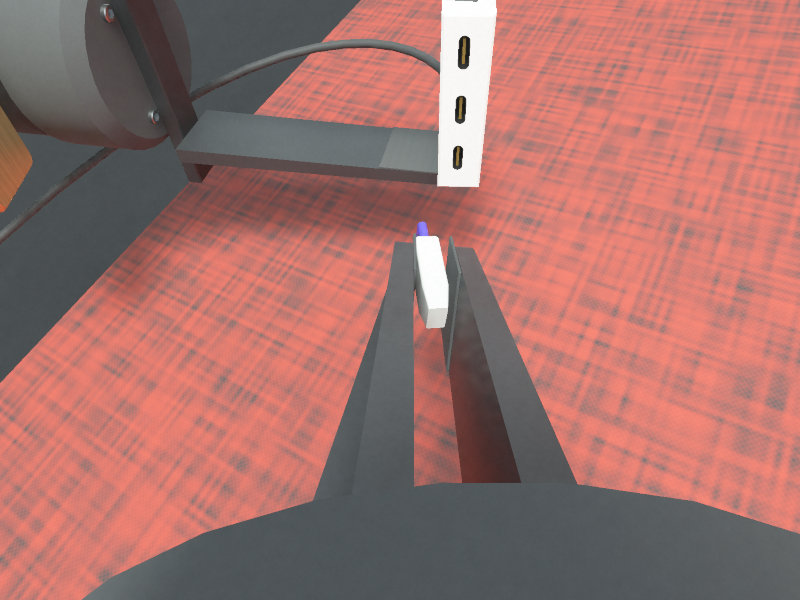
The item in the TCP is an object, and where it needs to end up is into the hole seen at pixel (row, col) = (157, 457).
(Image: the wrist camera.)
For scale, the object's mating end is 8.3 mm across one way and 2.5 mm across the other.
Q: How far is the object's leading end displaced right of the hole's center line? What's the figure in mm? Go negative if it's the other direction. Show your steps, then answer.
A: Leading end at (420, 232), hole at (457, 157)
Gap along the axis ≈ 28.7 mm
Pushed straight in, it lands at (424, 167)
Its miss has a component of 32.6 px left
Scale that way ≈ 3.26 px/mm
Offset = 32.6 / 3.26 = 10.0 mm
Answer: -10.0
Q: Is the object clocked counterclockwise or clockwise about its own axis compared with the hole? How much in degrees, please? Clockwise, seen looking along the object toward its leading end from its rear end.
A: clockwise, 5°
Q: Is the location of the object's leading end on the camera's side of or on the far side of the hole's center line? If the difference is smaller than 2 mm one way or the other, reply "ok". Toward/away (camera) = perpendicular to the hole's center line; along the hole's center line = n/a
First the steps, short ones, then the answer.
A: Leading end at (420, 232), hole at (457, 157)
Gap along the axis ≈ 28.7 mm
Pushed straight in, it lands at (424, 167)
Its miss has a component of 10.1 px away from the camera
Scale that way ≈ 2.69 px/mm
Offset = 10.1 / 2.69 = 3.8 mm
Answer: far side
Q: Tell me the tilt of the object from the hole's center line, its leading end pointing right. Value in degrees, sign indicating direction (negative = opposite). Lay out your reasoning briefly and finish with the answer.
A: Leading end at (420, 232)
20 mm back along its center line: (431, 287)
If it were straight, that would be at (417, 288)
The difference has a component of 13.7 px right
At about 3.97 px/mm, that's 13.7 / 3.97 = 3.5 mm
Its rear end leans asin(3.5 / 20) = 10° that way, so its leading end points left
Answer: -10
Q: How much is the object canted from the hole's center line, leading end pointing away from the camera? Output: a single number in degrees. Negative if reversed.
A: 0
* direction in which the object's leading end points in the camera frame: [-0.11, -0.76, 0.63]
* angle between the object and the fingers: 30°
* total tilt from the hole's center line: 10°
